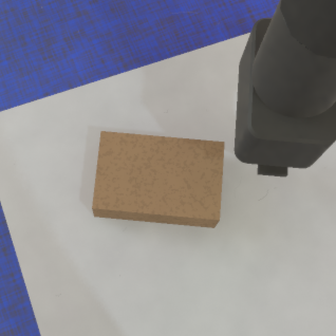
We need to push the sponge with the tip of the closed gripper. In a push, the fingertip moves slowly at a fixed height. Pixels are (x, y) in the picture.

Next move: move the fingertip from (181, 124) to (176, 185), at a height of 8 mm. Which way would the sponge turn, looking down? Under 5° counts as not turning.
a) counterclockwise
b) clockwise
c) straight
b
